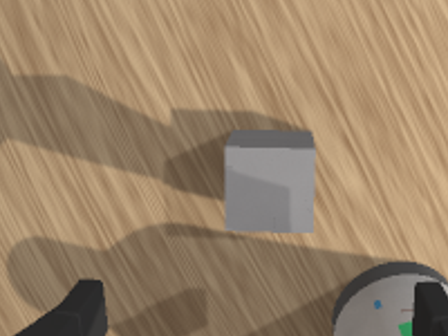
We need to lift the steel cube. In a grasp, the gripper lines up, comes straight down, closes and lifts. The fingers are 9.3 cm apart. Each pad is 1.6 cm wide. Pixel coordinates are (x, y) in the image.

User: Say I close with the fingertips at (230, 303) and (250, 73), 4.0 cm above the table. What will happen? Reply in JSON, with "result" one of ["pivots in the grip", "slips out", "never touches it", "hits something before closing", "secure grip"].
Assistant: {"result": "never touches it"}
